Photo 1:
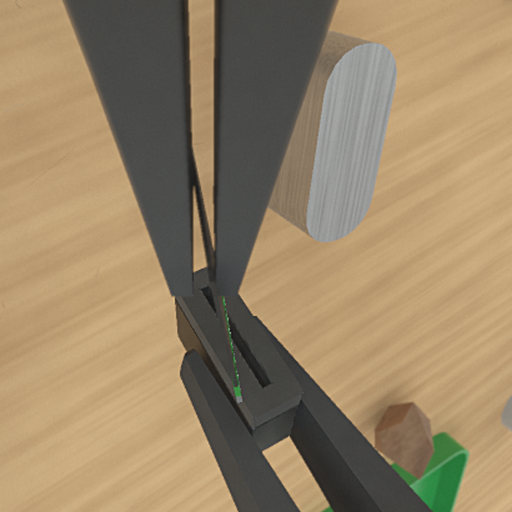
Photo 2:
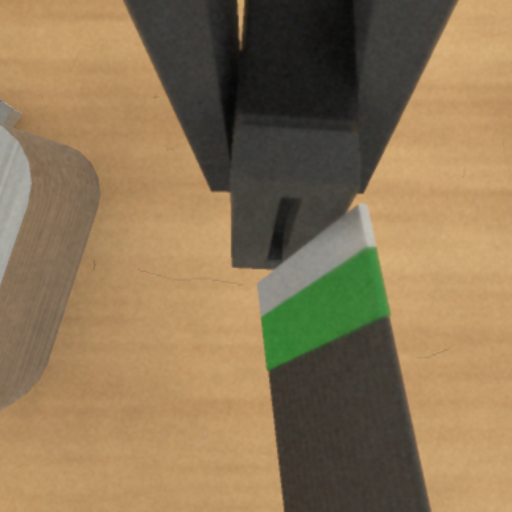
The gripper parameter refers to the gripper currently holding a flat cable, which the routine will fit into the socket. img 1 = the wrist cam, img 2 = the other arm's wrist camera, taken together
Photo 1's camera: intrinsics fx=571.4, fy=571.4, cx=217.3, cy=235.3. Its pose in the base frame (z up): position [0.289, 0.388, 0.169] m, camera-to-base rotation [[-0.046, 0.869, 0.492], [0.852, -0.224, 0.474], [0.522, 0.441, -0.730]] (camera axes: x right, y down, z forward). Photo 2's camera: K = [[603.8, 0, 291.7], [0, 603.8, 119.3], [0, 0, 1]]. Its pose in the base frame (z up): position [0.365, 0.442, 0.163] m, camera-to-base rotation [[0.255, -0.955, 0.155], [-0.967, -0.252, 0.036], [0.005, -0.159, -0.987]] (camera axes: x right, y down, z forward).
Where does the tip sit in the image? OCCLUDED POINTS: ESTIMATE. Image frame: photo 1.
[229, 340]
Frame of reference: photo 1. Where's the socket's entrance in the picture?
[233, 332]
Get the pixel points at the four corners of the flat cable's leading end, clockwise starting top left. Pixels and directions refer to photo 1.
[217, 286], [222, 286], [242, 401], [237, 402]
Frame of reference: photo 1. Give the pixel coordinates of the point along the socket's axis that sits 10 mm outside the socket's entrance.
[235, 306]
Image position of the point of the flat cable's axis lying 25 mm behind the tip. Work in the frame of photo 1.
[217, 285]
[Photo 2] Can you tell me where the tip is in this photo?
[304, 249]
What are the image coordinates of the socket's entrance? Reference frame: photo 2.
[281, 236]
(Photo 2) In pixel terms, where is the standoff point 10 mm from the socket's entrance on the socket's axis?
[278, 330]
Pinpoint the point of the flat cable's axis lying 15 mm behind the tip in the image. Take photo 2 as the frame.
[327, 402]
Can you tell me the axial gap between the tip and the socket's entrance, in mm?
2
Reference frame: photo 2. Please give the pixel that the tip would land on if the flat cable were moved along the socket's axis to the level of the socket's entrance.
[304, 232]
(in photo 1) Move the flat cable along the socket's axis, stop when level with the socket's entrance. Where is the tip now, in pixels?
[228, 345]
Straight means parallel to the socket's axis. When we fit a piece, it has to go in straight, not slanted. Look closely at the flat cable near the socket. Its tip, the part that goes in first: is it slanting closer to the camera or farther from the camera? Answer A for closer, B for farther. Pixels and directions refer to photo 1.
B
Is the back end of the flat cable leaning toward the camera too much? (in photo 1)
Yes
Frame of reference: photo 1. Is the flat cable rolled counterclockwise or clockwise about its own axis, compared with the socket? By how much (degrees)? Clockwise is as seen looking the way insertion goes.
20° clockwise
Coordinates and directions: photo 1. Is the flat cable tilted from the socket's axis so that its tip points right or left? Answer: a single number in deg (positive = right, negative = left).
+6
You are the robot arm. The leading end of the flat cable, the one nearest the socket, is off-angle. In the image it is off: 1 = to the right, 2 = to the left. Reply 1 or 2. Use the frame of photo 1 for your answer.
1
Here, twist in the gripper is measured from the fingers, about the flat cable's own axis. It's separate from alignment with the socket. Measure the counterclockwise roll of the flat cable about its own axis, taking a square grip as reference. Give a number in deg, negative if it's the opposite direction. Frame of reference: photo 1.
+8
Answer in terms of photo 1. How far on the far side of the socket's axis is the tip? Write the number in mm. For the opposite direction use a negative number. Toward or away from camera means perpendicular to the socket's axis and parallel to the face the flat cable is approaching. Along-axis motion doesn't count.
-3
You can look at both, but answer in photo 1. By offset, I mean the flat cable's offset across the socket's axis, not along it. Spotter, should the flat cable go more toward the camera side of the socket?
No
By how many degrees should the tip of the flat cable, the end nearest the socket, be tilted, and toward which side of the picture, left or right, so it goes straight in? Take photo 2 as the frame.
10° to the right
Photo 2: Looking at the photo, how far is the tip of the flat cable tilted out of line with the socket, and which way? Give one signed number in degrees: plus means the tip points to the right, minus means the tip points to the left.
-10°
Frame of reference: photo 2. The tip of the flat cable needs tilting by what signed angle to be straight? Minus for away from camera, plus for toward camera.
+3°
